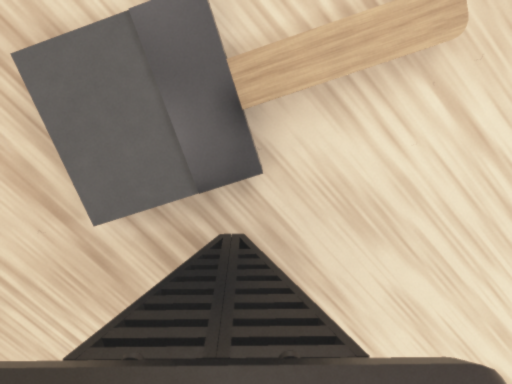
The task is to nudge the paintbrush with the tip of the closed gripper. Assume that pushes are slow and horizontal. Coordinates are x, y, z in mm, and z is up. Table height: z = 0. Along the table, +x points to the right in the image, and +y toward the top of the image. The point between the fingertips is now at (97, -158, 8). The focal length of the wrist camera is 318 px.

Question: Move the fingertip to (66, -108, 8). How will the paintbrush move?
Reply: It slides, and turns clockwise by about 25° (seen from above).

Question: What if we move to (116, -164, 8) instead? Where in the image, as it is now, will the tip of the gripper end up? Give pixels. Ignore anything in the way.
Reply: (277, 263)

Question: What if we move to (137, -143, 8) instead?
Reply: (329, 218)
